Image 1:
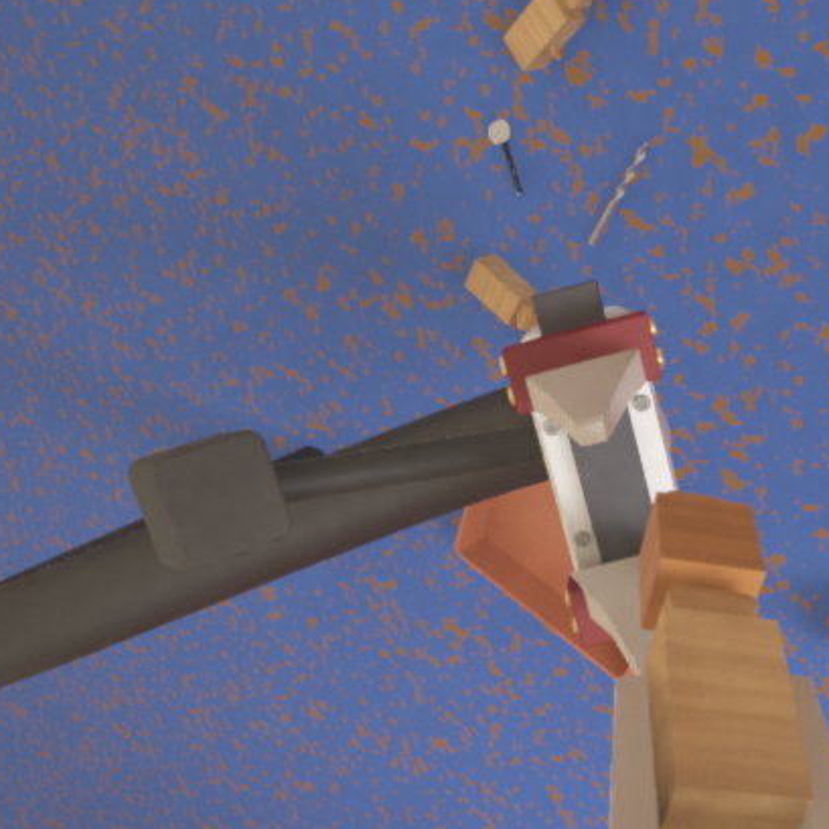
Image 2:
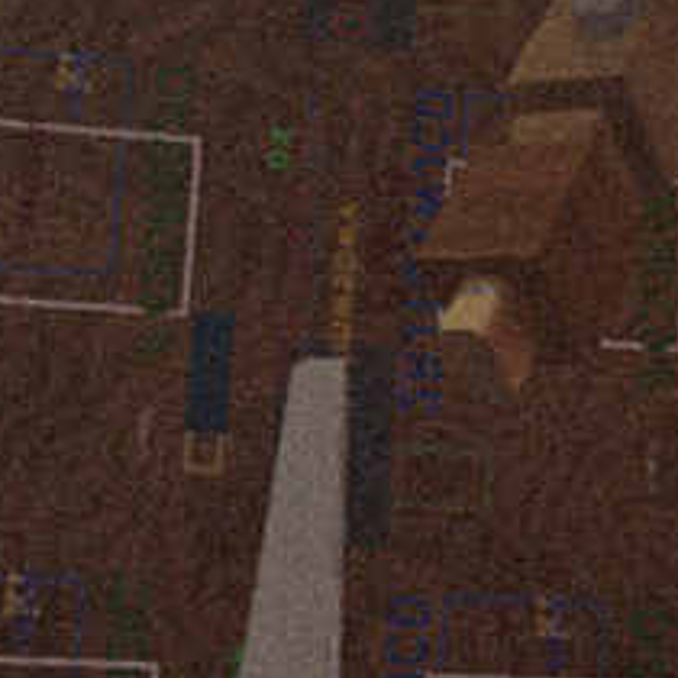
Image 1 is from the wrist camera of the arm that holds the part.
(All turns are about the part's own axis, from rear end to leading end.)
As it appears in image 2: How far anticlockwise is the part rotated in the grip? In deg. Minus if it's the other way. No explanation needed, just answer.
+9.8
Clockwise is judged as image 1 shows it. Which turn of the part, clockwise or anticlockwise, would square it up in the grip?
anticlockwise
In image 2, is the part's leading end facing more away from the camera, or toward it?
toward
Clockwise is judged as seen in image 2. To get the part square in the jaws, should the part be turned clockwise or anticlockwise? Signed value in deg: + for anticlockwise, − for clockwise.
-9.8
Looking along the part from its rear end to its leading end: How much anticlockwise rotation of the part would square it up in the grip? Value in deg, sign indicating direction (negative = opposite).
+9.8
